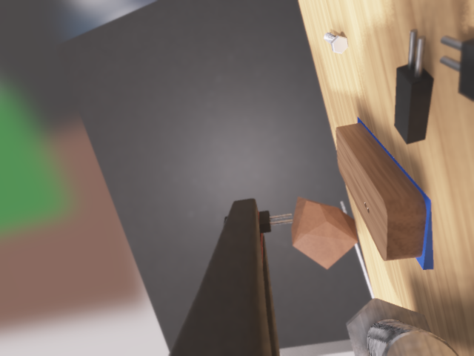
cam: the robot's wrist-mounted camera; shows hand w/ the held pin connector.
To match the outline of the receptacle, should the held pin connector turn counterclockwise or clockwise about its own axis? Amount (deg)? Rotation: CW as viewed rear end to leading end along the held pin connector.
Unclear from this view: somewhere between 8° clockwise and 29° counterclockwise. A closer look or another angle would help.
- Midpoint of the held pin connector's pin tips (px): (292,217)
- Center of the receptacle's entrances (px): (366,207)
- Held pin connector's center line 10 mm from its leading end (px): (266,221)

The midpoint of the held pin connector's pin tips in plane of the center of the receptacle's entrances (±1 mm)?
No
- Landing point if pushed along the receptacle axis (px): (366,207)
